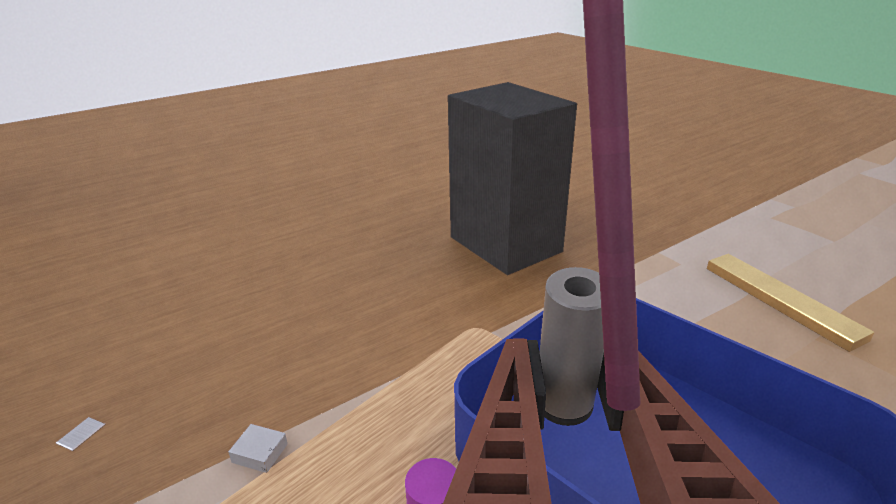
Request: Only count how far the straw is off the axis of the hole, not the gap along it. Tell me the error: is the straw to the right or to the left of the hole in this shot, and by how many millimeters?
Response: To the right, 10 millimeters

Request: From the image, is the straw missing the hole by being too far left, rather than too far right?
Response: No

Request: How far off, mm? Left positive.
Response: -10 mm

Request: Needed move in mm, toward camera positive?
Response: -28 mm

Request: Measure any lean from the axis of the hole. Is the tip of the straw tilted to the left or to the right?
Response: The tip is tilted to the right.

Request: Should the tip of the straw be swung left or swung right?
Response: It should be swung left.

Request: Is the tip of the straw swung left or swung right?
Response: It's swung right.

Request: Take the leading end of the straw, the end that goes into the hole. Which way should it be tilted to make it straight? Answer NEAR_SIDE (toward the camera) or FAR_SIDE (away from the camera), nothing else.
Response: FAR_SIDE

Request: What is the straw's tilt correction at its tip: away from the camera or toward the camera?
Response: The tip needs 17° away from the camera.

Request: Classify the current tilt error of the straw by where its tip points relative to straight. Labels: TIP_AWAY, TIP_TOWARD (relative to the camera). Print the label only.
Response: TIP_TOWARD
